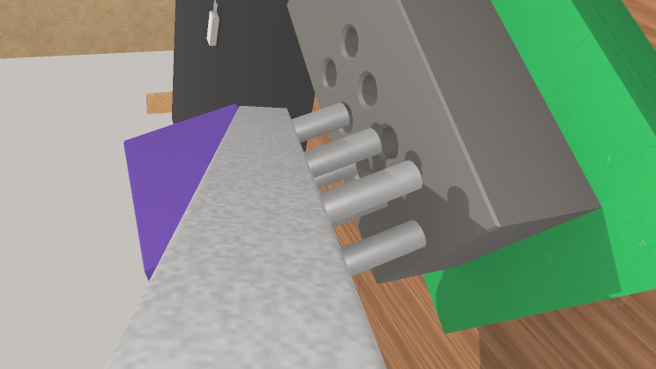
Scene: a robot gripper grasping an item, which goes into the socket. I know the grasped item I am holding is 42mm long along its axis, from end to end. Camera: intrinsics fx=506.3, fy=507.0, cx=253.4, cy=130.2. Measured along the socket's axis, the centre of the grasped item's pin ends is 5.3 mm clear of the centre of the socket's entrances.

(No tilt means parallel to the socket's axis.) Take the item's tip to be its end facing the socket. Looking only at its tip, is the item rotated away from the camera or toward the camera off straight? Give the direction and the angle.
Toward the camera, 8.7°
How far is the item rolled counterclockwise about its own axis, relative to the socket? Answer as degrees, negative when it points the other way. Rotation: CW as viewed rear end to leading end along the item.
+37.9
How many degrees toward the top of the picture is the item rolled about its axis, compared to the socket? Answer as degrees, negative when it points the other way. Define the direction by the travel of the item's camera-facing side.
+37.9
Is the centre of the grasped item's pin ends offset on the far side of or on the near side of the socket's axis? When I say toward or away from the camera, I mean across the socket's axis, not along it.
near side
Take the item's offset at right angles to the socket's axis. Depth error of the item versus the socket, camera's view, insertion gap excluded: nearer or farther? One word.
nearer
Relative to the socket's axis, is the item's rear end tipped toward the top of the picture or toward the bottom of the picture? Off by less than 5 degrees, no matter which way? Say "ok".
down
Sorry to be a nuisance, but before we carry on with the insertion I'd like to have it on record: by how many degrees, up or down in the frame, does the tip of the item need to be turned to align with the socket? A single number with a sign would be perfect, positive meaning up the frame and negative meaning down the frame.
-12.8°
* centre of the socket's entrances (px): [354, 105]
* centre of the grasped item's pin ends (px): [378, 168]
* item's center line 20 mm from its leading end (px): [275, 207]
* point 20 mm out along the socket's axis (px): [266, 113]
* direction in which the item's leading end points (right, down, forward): [0.93, -0.32, 0.16]
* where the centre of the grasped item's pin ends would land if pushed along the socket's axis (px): [403, 165]
